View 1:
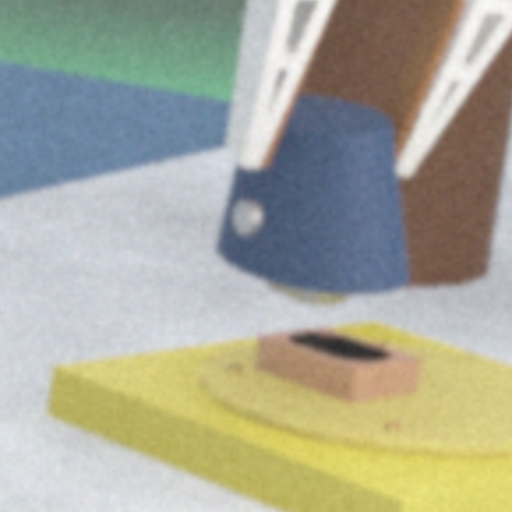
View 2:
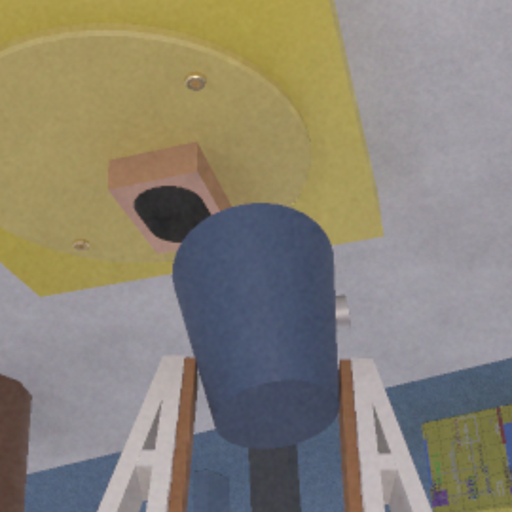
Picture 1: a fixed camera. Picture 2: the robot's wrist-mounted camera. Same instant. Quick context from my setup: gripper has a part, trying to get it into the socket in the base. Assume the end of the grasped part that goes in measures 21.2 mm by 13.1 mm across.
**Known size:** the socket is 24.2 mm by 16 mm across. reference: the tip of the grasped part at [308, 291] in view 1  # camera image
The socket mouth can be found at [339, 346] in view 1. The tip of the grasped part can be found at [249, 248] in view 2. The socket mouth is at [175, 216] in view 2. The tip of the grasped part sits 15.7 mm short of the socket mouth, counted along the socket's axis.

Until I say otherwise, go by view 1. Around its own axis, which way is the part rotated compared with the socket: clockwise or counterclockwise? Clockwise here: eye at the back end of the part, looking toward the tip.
clockwise
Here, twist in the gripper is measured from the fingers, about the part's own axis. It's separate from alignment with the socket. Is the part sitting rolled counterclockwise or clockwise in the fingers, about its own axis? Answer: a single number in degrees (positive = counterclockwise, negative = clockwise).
+3
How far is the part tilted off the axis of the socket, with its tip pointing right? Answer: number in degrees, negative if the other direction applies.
+4
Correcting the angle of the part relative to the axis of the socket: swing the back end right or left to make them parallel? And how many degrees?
right, 4 deg
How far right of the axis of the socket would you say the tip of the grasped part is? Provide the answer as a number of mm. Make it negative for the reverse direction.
-8
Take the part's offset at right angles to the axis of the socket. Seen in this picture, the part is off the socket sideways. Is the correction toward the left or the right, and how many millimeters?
Toward the right, 8 mm
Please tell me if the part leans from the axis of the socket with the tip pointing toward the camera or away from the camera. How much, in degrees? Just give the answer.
away, 4 deg
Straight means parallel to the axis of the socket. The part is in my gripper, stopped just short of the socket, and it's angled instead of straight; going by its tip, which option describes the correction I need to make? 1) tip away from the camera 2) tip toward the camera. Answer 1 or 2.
2
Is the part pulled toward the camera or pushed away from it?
pulled
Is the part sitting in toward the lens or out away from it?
in
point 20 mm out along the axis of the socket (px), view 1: [352, 258]
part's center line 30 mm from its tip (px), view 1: [317, 154]
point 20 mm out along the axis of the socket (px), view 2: [176, 292]
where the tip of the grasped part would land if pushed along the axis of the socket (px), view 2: [246, 186]
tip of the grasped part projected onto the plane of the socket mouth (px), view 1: [298, 362]
